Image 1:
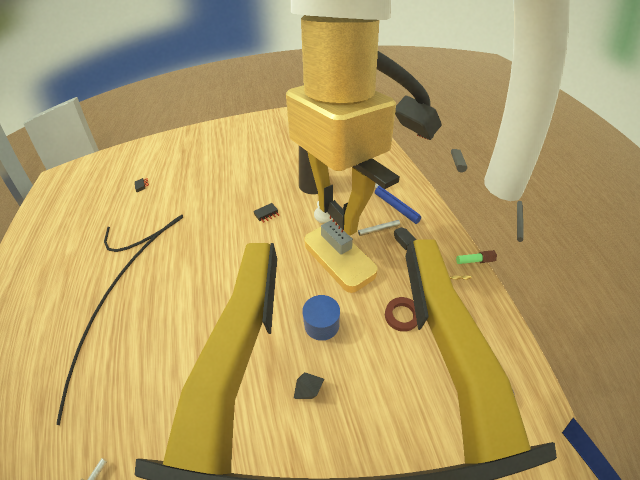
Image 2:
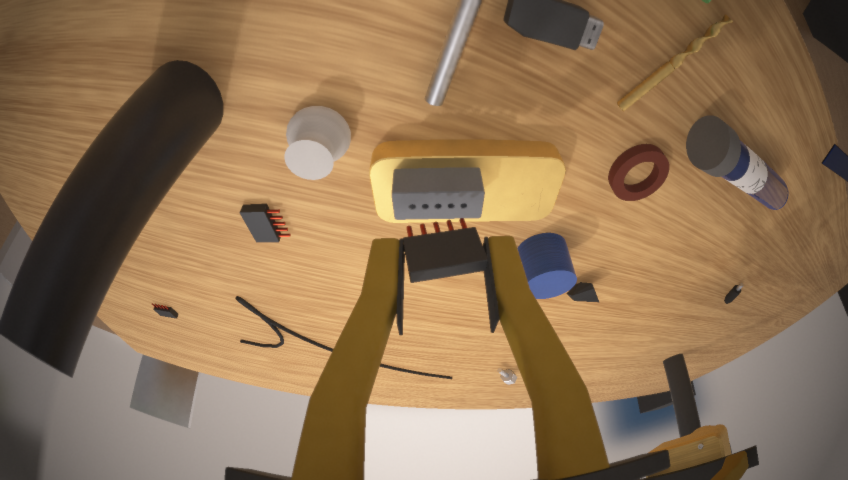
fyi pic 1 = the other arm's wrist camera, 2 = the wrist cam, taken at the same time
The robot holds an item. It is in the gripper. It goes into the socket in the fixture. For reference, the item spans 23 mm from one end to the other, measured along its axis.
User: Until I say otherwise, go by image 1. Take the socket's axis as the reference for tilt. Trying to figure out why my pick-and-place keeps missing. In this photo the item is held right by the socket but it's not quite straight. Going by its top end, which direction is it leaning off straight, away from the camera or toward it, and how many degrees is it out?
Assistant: Toward the camera, 5.0°

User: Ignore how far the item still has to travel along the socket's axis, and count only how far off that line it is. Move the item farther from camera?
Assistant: No

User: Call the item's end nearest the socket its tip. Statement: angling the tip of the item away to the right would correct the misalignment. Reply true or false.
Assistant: true
